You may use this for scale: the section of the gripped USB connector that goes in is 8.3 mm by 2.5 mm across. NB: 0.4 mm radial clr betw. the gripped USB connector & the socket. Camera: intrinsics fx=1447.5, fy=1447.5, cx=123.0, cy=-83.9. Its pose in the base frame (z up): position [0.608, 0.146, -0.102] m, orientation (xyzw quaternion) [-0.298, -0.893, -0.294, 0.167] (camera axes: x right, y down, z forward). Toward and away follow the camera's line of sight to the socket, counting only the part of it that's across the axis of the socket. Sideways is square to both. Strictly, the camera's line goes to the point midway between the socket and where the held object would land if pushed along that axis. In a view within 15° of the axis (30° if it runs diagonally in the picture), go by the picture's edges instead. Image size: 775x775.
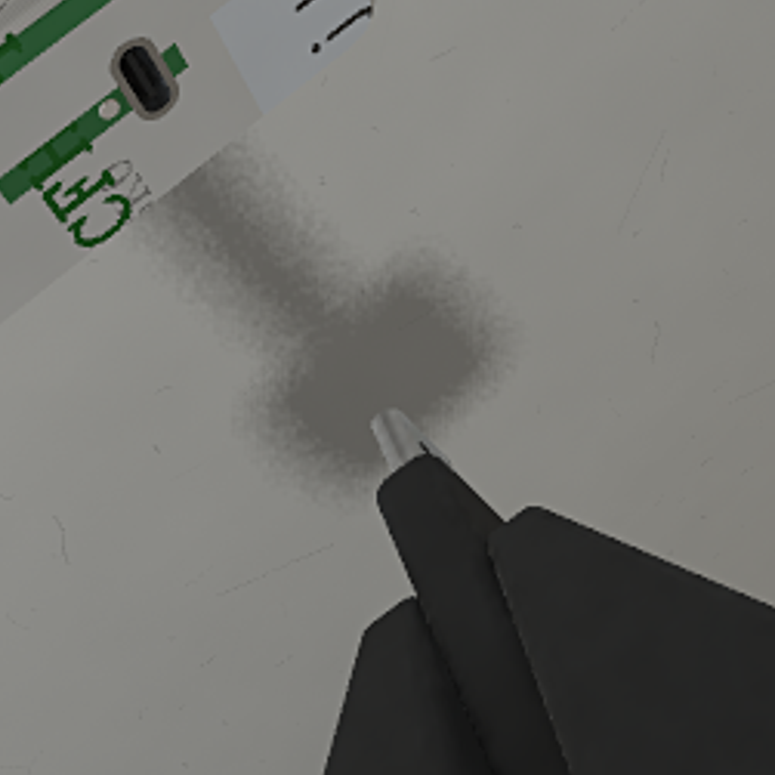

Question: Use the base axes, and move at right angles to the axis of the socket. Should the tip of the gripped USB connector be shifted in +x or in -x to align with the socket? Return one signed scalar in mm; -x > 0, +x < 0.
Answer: 3.9

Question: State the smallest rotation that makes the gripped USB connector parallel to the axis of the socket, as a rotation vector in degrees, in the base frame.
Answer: [-17, -13, 0]

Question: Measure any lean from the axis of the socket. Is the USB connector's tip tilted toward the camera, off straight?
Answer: No.

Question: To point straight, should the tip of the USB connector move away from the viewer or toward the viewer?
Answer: toward

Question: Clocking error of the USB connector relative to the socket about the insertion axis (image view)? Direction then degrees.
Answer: CCW 11 deg

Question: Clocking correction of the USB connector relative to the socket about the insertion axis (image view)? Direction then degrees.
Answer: CW 11 deg

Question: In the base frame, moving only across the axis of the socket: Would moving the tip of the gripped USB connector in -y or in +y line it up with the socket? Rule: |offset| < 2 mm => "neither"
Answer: -y

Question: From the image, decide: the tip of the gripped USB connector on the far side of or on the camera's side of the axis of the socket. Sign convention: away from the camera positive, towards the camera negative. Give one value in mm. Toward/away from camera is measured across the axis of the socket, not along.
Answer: 2.4

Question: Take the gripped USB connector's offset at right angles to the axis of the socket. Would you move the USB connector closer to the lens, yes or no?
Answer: Yes

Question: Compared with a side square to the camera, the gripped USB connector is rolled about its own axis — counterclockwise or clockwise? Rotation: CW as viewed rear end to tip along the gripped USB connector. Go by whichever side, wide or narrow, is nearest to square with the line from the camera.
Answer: counterclockwise

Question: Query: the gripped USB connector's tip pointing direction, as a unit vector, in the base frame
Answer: [-0.22, 0.29, -0.93]

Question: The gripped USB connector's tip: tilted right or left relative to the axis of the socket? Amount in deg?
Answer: right, 11°

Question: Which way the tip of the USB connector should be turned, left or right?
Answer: It should be turned to the left.

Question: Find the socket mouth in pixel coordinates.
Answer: [145, 79]

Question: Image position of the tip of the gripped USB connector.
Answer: [410, 442]

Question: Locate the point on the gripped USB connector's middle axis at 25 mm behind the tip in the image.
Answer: [555, 742]

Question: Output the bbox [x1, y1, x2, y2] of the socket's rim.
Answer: [118, 45, 170, 112]

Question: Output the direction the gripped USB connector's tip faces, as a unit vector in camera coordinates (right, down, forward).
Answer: [-0.15, -0.34, 0.93]

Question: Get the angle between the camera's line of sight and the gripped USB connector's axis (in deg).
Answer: 44°

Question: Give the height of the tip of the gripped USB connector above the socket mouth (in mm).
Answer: 43.7 mm

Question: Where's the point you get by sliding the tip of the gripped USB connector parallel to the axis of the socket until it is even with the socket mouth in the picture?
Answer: [125, 121]
